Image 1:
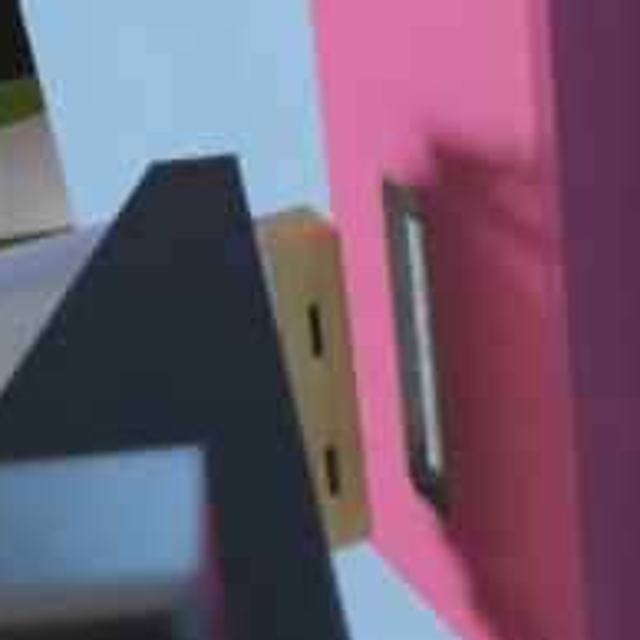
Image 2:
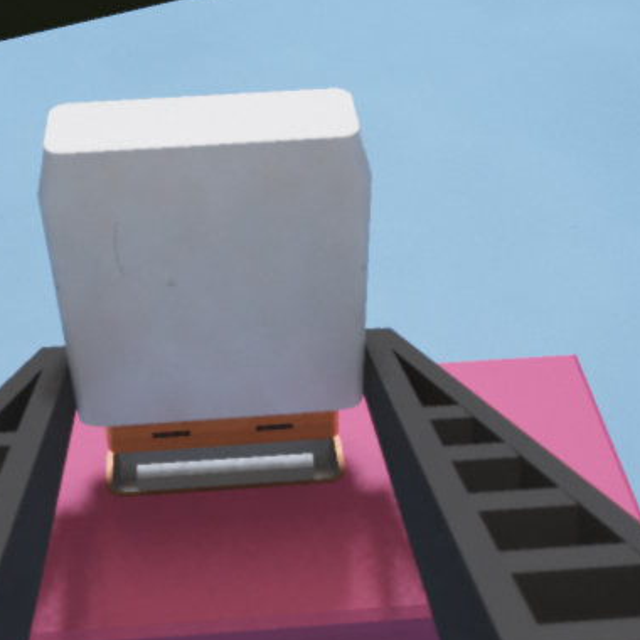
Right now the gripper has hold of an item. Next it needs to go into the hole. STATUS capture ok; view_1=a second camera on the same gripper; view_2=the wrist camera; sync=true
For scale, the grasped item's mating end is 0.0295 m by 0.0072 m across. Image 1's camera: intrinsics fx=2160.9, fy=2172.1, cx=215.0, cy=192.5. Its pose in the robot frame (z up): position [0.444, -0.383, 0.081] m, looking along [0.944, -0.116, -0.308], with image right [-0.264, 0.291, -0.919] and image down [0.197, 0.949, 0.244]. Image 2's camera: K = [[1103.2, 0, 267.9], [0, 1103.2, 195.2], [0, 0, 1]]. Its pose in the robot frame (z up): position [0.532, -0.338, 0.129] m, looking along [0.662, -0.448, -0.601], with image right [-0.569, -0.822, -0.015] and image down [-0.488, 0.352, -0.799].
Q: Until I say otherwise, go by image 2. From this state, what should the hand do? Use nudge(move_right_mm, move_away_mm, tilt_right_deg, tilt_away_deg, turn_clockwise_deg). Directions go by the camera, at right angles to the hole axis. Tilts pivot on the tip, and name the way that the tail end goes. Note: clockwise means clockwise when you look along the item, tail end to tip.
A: nudge(0.0, 0.0, 0, 0, 0)
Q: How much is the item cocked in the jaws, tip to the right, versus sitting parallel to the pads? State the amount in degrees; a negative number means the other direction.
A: 0.8
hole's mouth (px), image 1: (416, 351)
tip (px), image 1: (340, 374)
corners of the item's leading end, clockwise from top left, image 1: (303, 198), (340, 227), (375, 544), (339, 507)
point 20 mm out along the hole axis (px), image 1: (199, 416)
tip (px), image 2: (223, 425)
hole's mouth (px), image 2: (225, 461)
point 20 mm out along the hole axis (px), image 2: (218, 355)
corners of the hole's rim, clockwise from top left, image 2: (113, 446), (333, 432), (340, 477), (111, 493)
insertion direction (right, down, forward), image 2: [0.01, 0.80, 0.60]
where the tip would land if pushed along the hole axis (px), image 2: (225, 461)
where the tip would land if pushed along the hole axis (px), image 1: (416, 351)
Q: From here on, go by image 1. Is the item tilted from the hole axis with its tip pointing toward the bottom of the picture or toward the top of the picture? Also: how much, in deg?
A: up, 0.4°
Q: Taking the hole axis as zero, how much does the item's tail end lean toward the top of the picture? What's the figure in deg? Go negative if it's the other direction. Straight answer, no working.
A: -0.4
